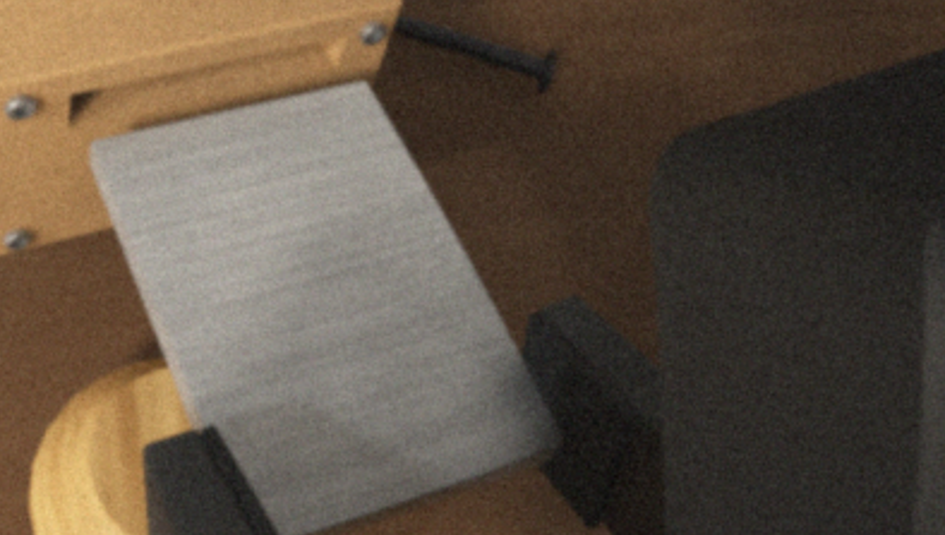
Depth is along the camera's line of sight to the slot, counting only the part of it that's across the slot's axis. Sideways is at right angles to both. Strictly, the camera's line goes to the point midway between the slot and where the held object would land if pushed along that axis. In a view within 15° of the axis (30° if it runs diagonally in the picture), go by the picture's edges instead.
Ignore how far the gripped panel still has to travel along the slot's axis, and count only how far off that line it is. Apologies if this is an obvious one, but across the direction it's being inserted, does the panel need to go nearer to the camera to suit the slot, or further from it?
nearer
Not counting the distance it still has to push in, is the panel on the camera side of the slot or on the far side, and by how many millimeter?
On the far side, 1.1 mm.
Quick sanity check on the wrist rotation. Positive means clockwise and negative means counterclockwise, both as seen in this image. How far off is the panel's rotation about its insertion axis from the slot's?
-3°
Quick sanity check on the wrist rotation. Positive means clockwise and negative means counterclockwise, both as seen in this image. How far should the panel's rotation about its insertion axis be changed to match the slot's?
3°
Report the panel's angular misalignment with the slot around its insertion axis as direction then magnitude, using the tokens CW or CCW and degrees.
CCW 3
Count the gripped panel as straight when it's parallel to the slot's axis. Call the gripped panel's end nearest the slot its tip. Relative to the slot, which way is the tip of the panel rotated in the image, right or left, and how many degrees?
Right, 2 degrees
